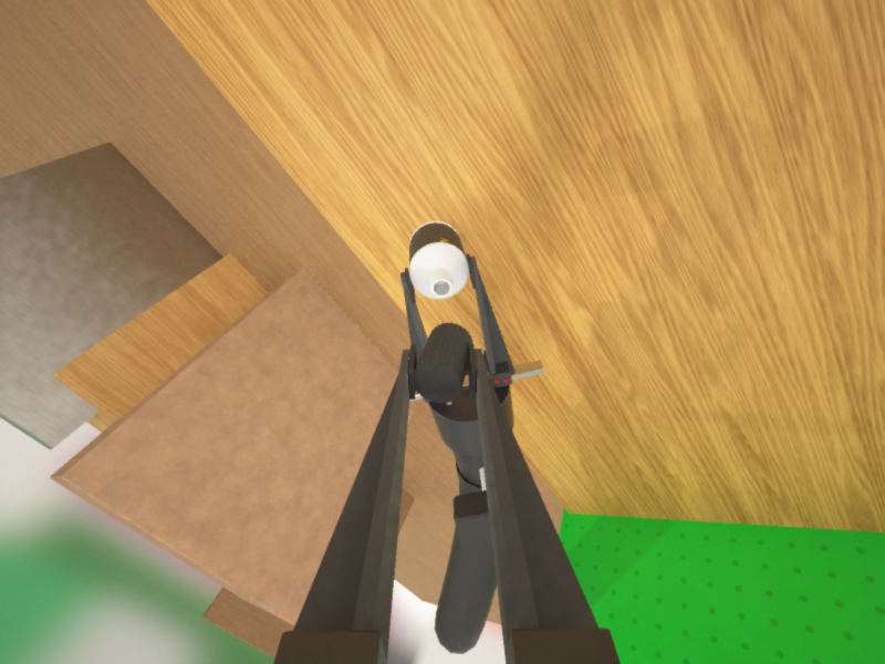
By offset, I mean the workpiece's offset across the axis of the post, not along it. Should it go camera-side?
No.

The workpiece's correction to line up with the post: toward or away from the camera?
Away

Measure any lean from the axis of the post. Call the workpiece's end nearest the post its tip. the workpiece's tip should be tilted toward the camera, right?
yes

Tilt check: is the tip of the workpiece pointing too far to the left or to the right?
right

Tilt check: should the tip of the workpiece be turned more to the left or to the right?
left

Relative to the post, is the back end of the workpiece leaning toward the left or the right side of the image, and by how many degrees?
Toward the left side, 16 degrees
